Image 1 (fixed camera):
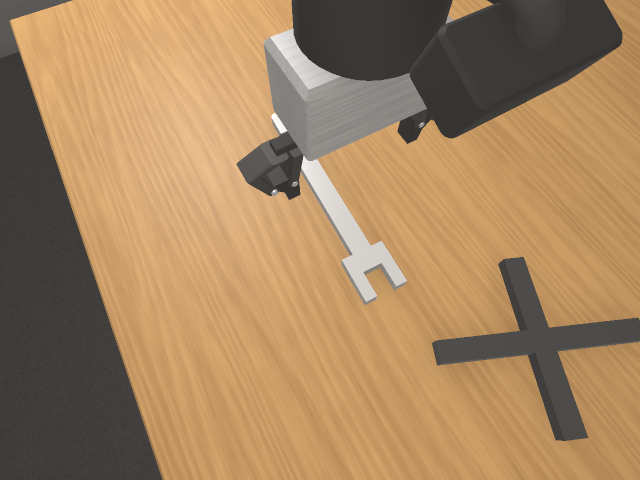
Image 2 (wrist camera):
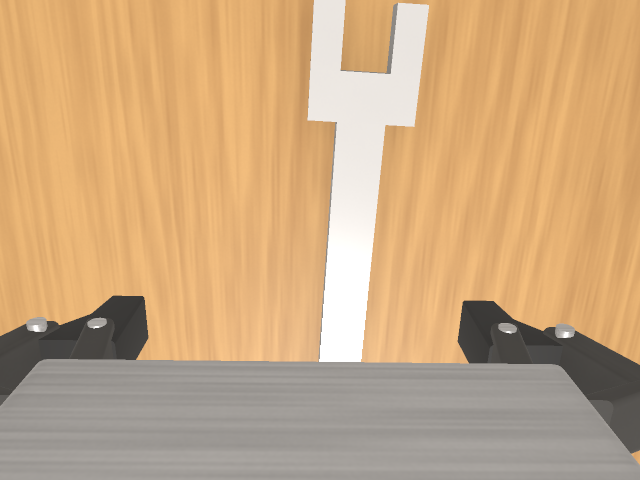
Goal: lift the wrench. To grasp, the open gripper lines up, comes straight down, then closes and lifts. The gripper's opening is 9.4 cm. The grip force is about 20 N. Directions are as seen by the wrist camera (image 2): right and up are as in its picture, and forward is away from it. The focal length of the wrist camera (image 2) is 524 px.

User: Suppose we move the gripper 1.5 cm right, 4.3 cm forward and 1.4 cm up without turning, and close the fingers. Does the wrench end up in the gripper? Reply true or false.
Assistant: true
